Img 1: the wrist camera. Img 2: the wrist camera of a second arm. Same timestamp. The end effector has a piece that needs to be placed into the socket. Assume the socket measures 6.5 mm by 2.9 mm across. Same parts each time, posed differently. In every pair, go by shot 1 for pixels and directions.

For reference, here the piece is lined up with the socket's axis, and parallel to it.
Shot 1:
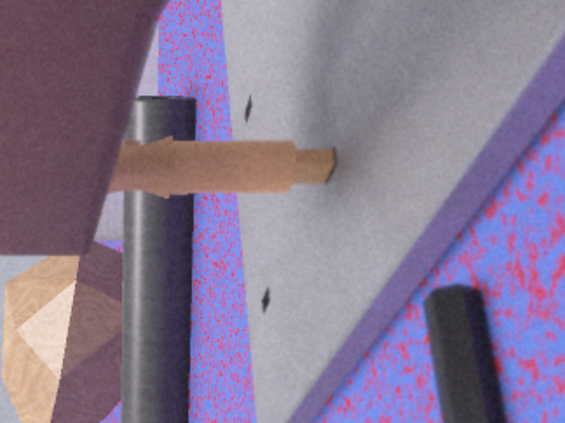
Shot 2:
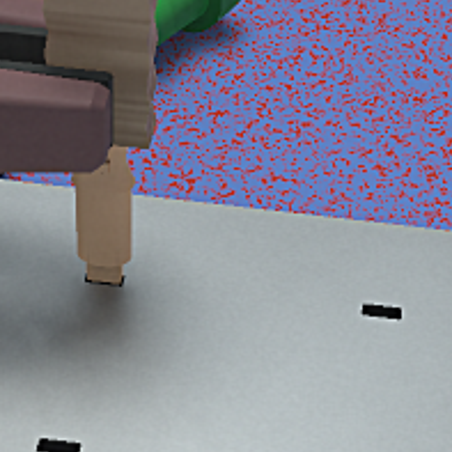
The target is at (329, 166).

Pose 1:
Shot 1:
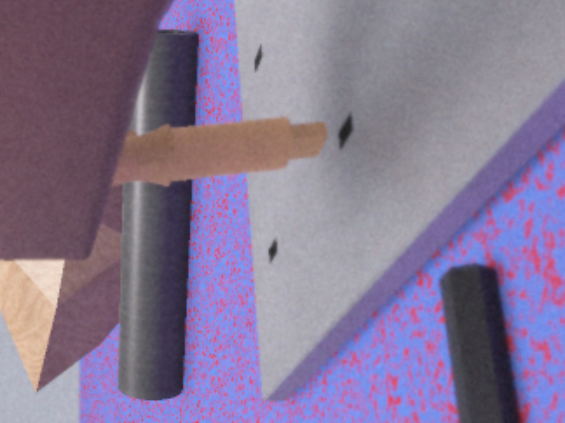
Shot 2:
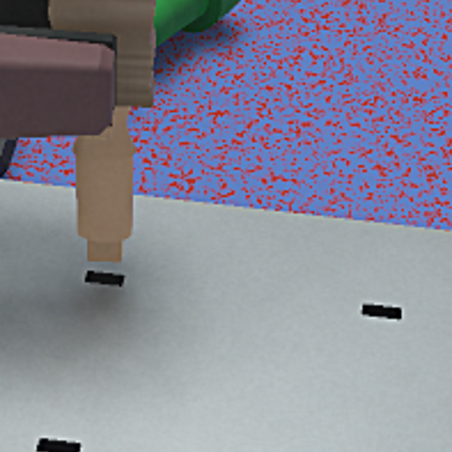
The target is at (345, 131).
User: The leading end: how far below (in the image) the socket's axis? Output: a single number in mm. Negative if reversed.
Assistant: 1.0
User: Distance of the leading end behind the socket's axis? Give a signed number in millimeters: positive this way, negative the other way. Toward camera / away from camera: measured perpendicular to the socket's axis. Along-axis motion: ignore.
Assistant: -0.7
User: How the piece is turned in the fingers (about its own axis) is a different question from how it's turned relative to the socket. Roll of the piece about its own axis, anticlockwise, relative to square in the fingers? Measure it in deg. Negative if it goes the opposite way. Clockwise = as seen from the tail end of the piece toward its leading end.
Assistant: 1
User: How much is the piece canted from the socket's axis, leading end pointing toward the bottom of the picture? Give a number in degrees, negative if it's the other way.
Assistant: -6
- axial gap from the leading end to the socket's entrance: 3.4 mm

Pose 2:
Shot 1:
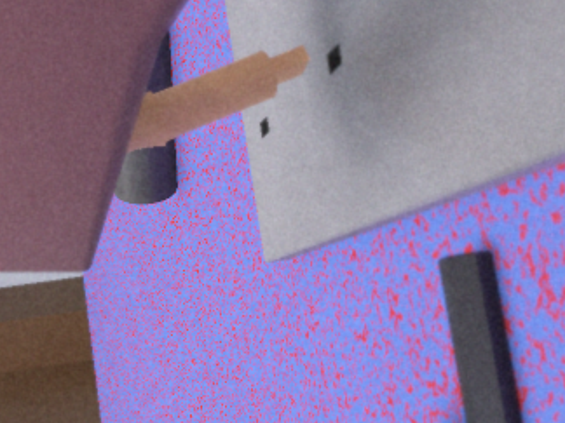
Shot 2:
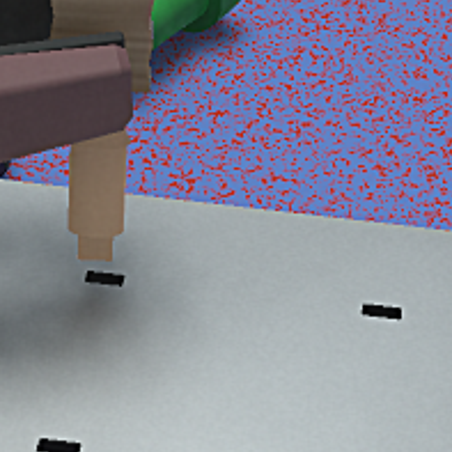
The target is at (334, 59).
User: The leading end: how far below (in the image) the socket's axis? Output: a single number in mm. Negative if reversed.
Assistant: -0.5
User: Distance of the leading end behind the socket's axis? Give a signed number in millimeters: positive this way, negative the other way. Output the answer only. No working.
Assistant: -1.5
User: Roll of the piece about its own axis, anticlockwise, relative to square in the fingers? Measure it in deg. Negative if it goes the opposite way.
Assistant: -13
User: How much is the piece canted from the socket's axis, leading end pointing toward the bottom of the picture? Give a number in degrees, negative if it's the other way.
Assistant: -14
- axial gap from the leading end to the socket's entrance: 4.6 mm

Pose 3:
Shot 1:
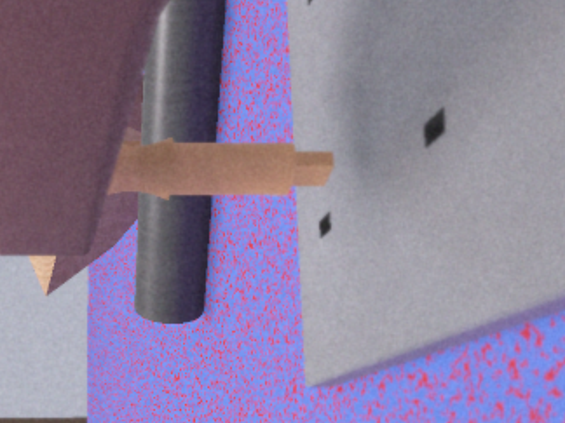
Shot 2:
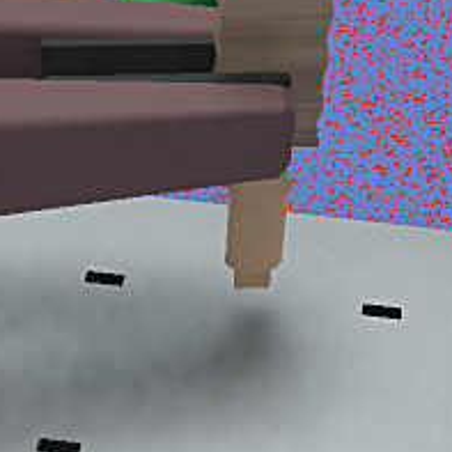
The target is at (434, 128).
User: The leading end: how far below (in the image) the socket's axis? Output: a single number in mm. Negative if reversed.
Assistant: 4.9
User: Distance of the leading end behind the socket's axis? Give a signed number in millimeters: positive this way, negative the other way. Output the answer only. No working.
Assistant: 24.4
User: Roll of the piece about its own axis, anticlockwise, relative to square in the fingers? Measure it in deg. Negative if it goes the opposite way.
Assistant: 0
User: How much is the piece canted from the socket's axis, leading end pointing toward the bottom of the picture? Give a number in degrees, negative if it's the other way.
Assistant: 0
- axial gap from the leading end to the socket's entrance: 5.0 mm
